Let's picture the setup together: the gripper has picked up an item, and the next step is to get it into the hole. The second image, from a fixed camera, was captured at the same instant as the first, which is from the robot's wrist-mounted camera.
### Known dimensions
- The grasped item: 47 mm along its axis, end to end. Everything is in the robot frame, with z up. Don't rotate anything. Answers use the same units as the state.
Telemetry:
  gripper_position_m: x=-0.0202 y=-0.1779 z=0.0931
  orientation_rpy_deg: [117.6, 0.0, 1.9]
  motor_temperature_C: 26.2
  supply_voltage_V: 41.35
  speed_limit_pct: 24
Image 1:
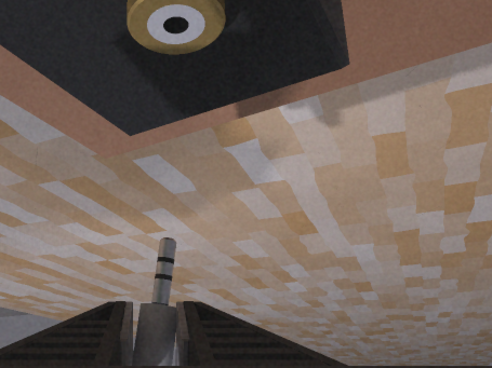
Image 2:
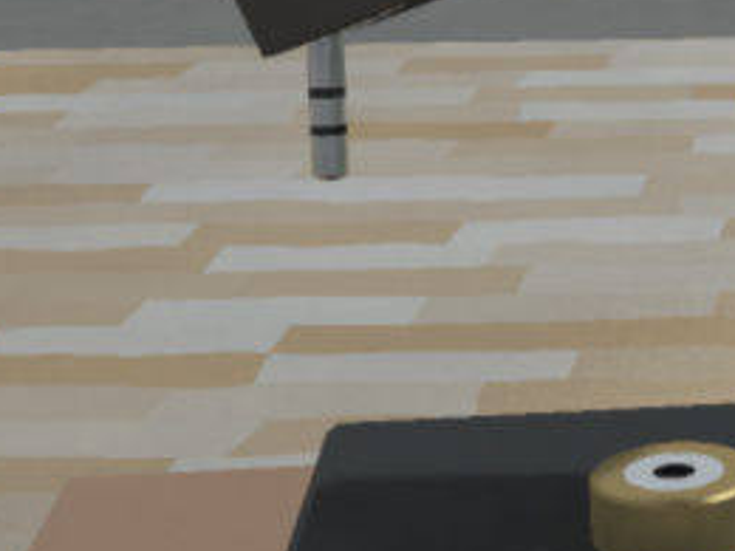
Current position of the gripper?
x=-0.0202 y=-0.1779 z=0.0931
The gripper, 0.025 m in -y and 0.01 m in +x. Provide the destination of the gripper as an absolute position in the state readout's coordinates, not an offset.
x=-0.0102 y=-0.2029 z=0.0931
